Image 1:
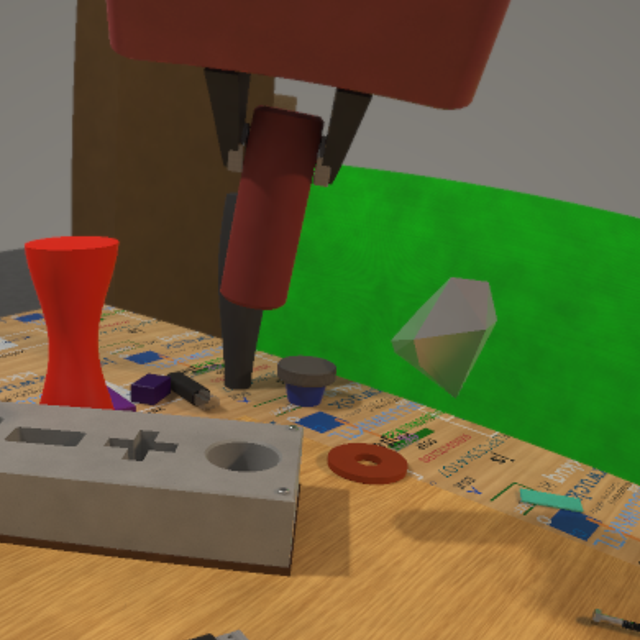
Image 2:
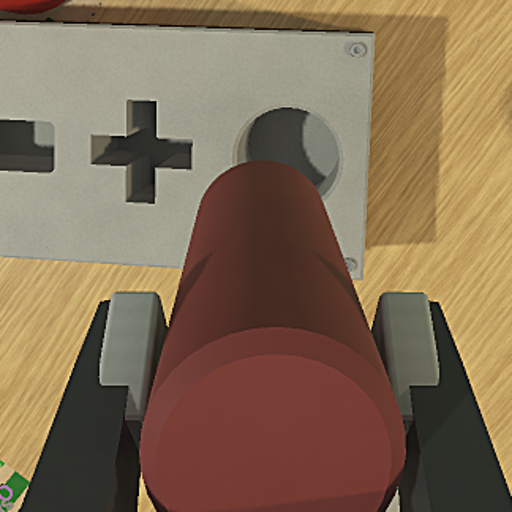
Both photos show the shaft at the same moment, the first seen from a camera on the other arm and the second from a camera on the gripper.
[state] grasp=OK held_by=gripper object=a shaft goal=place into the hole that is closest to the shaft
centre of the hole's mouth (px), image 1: (243, 454)
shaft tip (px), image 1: (252, 300)
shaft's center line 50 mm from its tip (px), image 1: (274, 188)
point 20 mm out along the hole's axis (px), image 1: (245, 415)
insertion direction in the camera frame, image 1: [-0.06, 0.88, 0.47]
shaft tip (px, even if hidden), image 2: (261, 221)
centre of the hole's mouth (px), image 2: (287, 159)
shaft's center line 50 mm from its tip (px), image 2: (266, 321)
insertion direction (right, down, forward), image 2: [0.09, -0.10, 0.99]
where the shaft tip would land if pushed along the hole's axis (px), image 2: (287, 162)
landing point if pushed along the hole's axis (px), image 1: (243, 455)
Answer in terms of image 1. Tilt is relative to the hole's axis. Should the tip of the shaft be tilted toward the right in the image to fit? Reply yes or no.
yes
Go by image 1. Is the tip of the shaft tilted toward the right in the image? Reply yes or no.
no
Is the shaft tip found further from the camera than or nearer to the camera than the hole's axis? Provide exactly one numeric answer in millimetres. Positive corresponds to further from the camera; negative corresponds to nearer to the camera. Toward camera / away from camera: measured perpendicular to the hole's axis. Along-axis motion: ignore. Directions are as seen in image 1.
-1.0
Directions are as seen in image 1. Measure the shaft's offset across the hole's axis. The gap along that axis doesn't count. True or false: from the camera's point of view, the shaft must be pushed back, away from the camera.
True
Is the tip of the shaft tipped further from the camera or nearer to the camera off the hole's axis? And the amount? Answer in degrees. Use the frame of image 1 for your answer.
further, 3°
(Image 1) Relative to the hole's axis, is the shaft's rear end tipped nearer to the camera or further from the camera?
nearer
